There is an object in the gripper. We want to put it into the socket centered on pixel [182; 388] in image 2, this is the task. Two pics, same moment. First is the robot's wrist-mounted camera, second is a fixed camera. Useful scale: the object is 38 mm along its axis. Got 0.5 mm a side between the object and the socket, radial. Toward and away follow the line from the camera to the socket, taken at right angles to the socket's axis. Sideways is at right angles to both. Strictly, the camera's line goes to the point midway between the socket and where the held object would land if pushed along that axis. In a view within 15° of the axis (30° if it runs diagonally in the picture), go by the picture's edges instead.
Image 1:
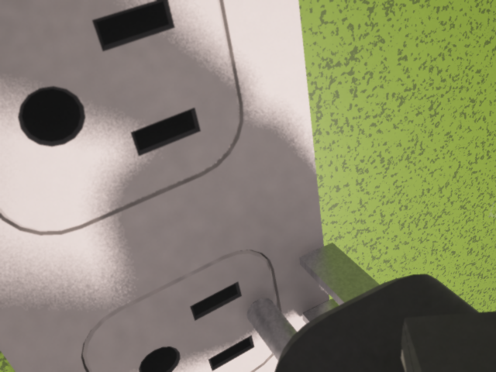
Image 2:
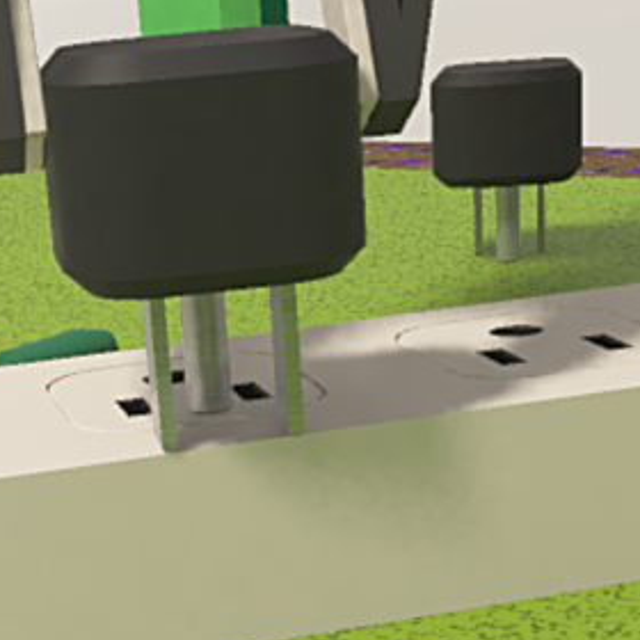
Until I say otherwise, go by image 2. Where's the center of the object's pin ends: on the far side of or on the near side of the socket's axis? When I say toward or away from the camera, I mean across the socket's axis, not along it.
near side
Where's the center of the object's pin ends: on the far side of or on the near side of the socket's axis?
near side
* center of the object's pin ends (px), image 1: [289, 293]
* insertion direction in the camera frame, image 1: [-0.47, -0.45, 0.76]
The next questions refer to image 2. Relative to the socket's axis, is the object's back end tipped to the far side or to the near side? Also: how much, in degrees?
0 degrees
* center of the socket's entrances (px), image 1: [195, 344]
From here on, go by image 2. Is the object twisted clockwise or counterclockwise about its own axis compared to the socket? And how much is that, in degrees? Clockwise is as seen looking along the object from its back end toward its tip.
clockwise, 5 degrees
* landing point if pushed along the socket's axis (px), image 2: [220, 425]
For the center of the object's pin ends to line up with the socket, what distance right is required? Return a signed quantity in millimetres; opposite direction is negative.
-4
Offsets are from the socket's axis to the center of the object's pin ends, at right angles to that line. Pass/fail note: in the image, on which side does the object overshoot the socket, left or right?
Right
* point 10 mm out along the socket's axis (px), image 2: [174, 299]
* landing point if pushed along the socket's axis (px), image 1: [289, 292]
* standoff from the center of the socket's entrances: 0 mm
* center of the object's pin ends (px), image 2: [220, 424]
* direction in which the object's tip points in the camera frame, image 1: [-0.47, -0.45, 0.76]
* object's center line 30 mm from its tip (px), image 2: [196, 123]
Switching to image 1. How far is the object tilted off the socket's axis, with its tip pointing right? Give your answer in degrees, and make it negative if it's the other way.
0
